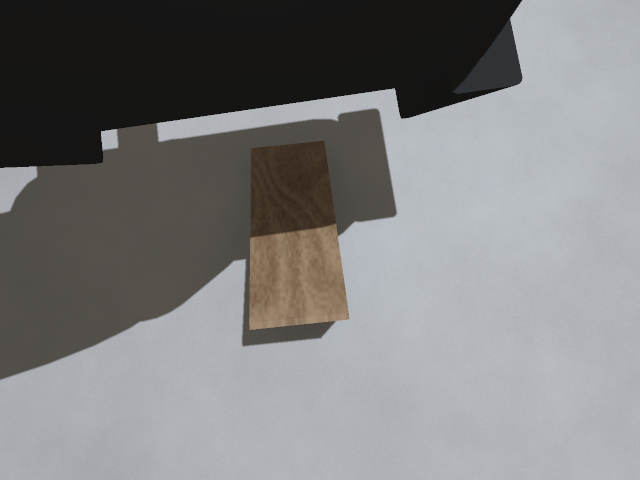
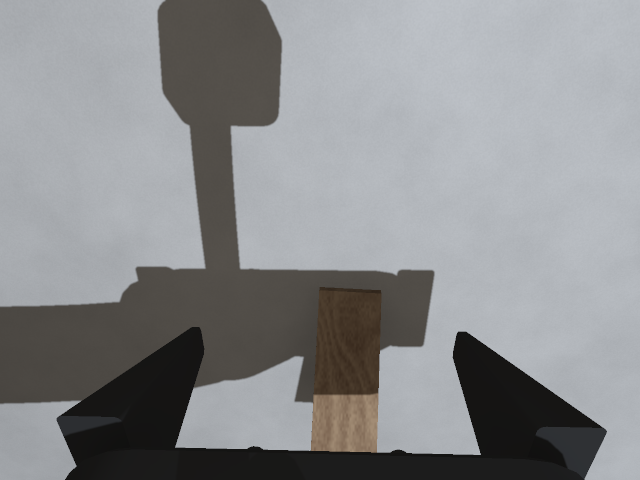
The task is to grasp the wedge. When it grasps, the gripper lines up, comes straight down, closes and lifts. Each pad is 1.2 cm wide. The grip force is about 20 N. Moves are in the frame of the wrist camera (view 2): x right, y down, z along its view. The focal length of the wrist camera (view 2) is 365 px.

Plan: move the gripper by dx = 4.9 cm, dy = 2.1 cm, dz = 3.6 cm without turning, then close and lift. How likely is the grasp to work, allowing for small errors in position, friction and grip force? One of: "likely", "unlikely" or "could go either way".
unlikely
